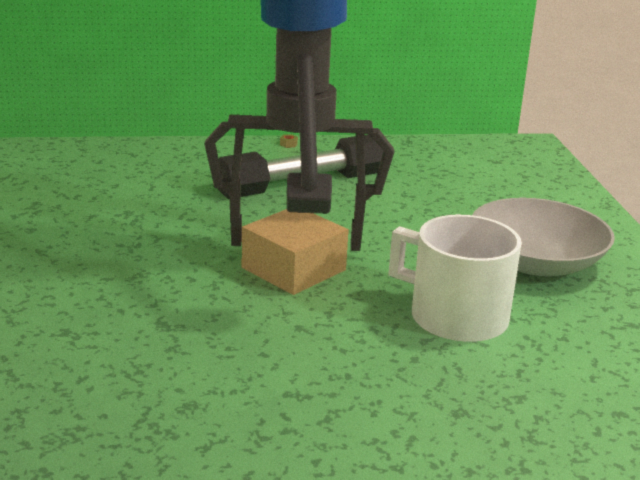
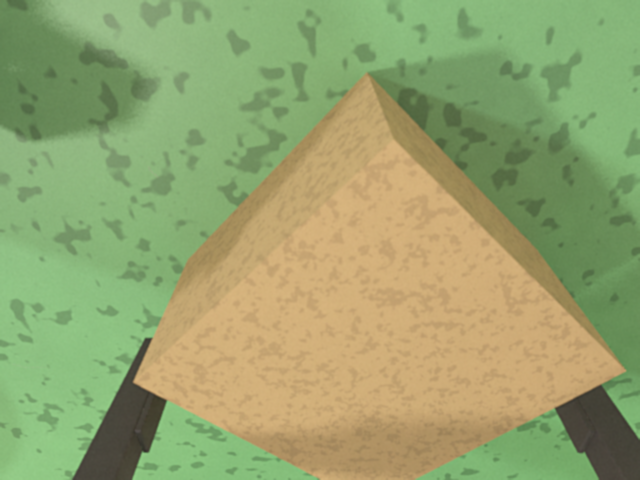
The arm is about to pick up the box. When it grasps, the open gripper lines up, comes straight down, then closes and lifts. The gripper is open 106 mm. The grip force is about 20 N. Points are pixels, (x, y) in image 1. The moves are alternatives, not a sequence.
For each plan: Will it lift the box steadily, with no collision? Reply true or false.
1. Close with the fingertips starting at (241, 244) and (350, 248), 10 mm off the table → false
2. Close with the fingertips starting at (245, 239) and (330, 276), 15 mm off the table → true
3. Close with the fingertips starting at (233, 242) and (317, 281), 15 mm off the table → true
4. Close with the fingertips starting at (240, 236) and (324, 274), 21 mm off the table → true
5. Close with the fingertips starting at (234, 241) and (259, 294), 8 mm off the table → false
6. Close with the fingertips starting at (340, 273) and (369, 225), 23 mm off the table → false
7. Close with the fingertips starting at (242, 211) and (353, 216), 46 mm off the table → false
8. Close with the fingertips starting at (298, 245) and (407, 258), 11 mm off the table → false
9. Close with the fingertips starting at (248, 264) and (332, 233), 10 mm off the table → true
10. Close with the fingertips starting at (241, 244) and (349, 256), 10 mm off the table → false
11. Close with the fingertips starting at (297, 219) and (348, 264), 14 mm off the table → false
